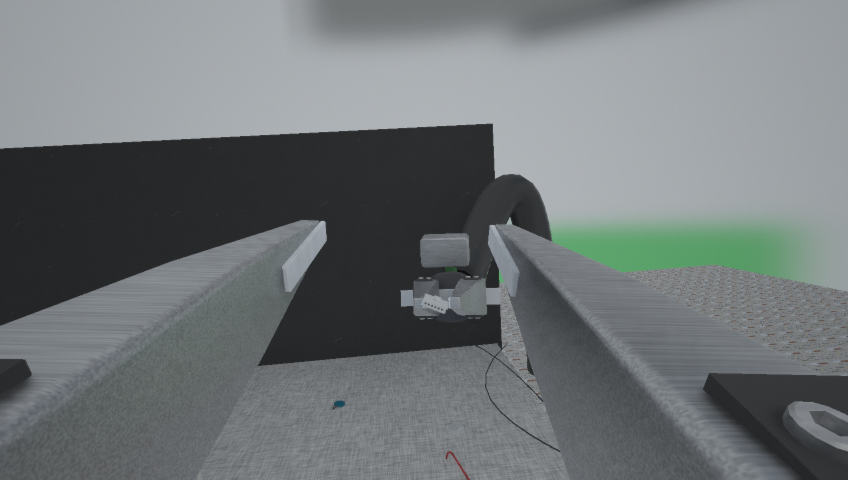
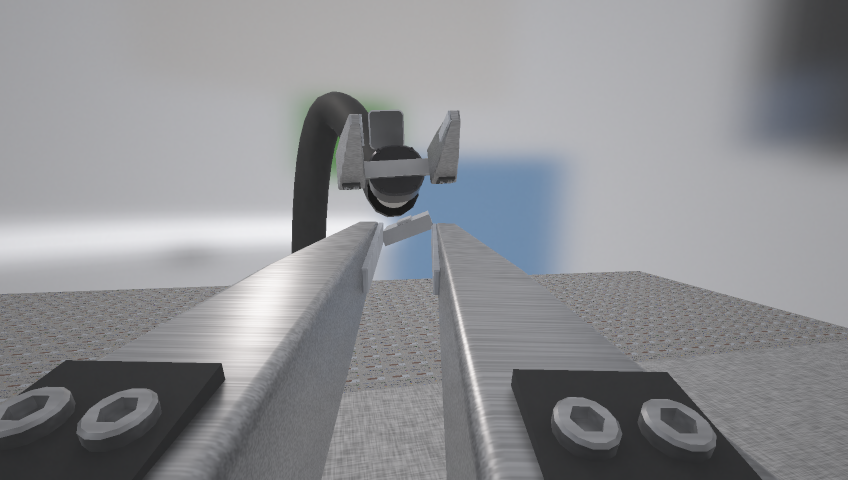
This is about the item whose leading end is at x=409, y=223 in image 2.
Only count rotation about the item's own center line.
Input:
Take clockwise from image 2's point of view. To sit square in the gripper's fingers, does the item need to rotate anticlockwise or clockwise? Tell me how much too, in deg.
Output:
clockwise, 22°
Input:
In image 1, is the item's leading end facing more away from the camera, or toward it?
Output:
toward
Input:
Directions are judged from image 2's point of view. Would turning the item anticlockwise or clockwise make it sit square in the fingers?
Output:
clockwise
